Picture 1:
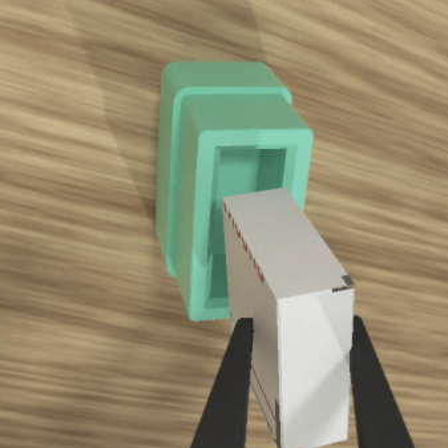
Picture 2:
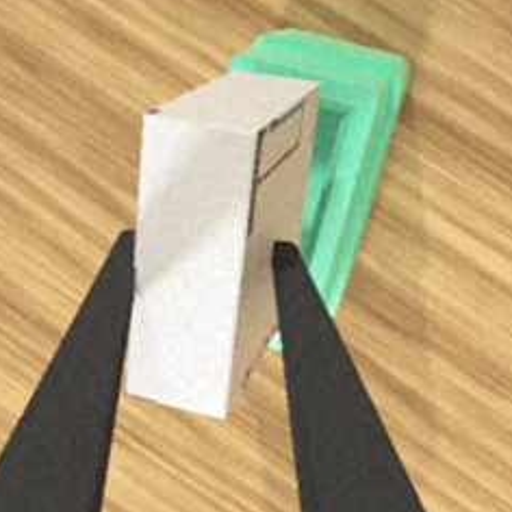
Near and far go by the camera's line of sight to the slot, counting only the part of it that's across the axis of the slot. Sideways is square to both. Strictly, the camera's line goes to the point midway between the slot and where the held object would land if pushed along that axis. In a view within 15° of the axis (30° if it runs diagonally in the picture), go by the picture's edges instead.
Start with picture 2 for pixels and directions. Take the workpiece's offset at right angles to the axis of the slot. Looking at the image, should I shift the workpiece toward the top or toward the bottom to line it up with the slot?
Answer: Shift it toward the bottom of the image.
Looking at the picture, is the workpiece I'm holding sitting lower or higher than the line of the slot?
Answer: higher
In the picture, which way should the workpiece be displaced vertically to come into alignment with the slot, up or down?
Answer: Down
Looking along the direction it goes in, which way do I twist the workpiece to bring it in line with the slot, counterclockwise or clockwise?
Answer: Twist it 7° clockwise.
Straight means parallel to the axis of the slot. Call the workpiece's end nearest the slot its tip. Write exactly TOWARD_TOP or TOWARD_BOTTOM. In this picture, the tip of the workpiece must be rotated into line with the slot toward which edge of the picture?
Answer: TOWARD_BOTTOM
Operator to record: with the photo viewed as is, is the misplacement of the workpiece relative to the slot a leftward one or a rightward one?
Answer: Rightward
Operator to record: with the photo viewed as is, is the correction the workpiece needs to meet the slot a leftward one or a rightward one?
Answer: Leftward
